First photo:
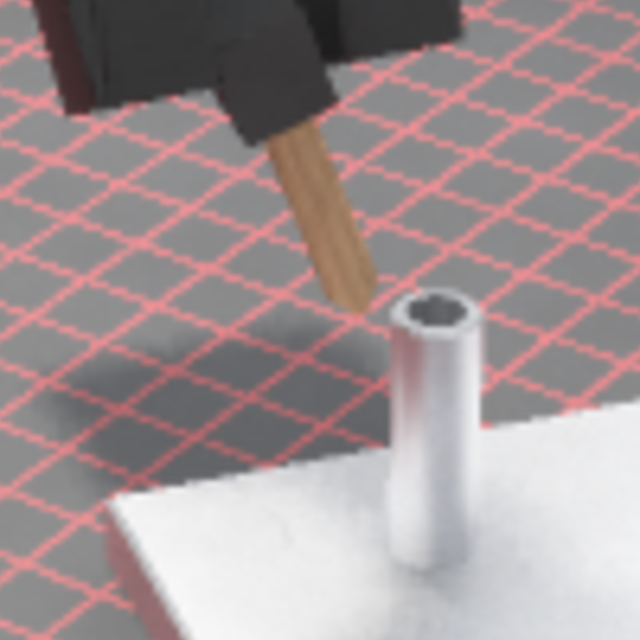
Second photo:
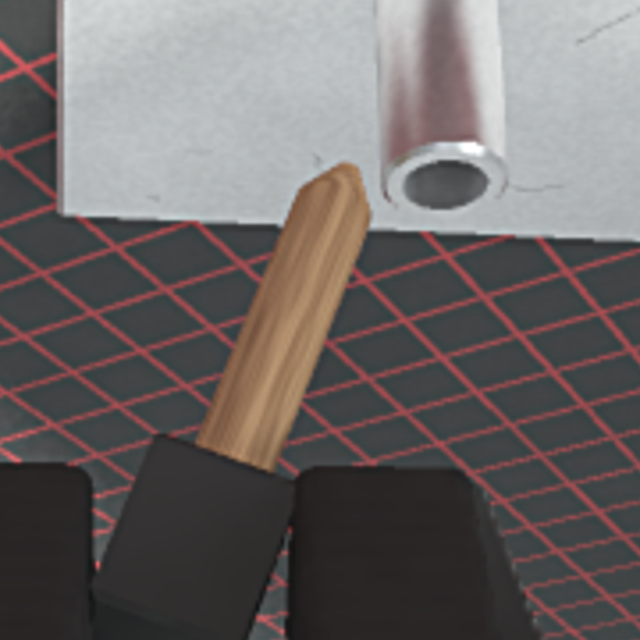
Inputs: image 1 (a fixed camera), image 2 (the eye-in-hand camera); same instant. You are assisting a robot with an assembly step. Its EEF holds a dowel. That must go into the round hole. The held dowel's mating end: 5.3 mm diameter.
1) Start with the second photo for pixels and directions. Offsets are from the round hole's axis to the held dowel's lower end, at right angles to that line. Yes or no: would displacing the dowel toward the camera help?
No
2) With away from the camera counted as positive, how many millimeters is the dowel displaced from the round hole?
-3.1 mm
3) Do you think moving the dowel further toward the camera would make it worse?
Yes
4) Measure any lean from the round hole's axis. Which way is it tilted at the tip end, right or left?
right
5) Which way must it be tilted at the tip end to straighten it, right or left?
left
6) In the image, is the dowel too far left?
Yes
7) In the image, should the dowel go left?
No
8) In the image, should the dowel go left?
No
